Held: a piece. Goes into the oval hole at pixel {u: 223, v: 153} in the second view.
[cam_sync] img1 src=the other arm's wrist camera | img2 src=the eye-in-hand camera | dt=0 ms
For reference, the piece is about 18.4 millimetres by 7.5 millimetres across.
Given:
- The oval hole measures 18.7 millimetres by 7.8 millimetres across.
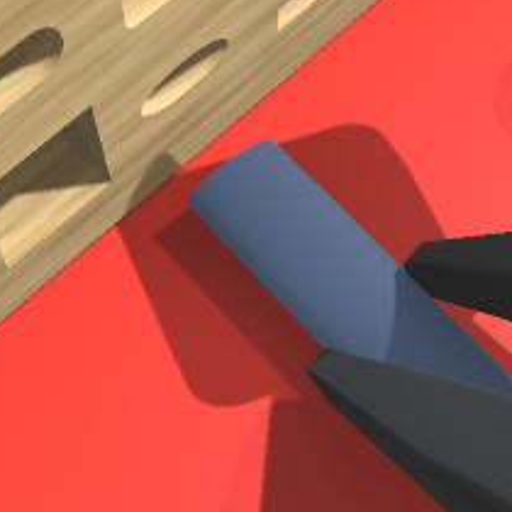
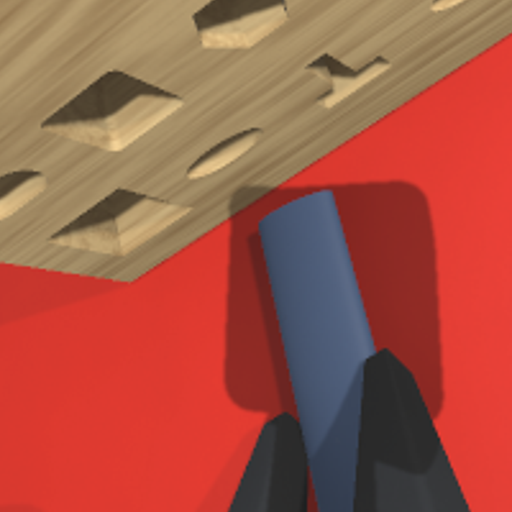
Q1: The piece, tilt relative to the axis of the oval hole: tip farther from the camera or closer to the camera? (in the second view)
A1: closer
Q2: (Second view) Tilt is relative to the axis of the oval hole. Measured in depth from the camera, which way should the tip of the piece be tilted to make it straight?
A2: Away from the camera
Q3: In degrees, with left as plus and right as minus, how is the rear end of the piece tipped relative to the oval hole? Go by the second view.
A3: +5°
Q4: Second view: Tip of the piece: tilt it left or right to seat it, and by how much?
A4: Left by 5°
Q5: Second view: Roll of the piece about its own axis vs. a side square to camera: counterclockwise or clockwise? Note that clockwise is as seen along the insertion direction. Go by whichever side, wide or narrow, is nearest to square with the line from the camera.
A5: counterclockwise
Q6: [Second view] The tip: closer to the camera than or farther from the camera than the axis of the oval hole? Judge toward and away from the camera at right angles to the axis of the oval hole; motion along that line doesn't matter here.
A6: farther
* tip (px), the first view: (230, 172)
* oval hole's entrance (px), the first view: (185, 76)
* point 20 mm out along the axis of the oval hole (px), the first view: (276, 150)
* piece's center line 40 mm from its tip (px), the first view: (392, 337)
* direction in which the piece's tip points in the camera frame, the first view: [-0.65, -0.66, 0.38]
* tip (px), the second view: (294, 208)
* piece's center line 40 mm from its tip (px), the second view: (345, 419)
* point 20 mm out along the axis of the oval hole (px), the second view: (251, 249)
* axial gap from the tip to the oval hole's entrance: 8.1 mm
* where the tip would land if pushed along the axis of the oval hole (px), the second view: (283, 175)
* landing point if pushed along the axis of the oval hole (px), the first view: (197, 144)
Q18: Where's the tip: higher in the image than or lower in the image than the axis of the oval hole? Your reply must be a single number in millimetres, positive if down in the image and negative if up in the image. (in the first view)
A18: 7.2
